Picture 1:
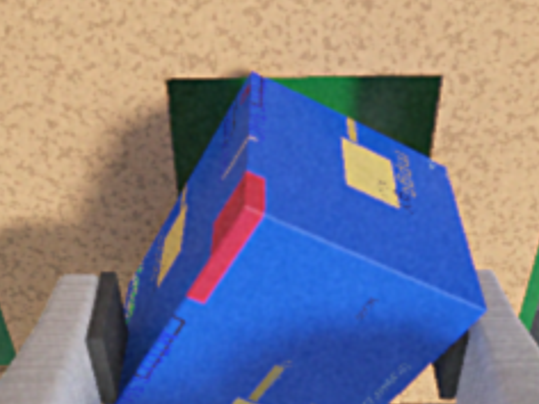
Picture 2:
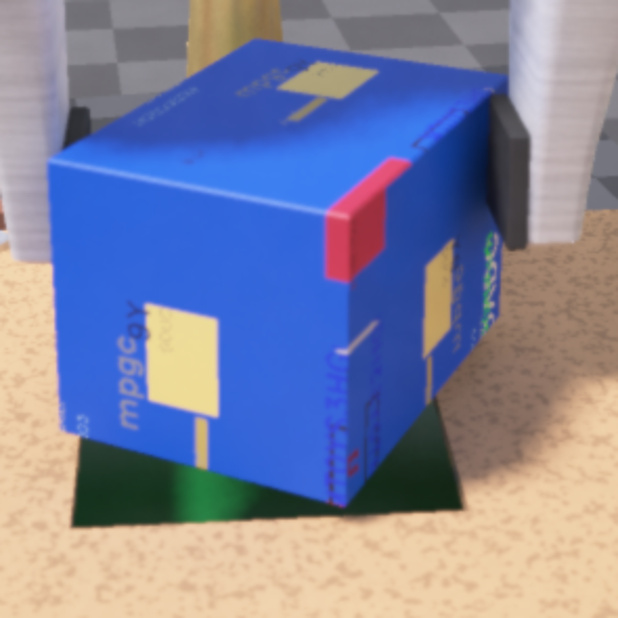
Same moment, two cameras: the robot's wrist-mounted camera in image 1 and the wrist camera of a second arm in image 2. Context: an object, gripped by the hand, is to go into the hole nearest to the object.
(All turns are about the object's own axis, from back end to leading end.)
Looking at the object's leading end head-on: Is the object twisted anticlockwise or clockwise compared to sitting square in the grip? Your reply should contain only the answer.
anticlockwise

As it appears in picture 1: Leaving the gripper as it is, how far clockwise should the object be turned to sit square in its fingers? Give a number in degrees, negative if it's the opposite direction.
-29

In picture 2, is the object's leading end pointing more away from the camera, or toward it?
away

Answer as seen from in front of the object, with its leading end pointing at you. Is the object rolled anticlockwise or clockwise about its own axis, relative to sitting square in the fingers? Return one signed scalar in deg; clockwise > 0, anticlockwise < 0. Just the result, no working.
-29
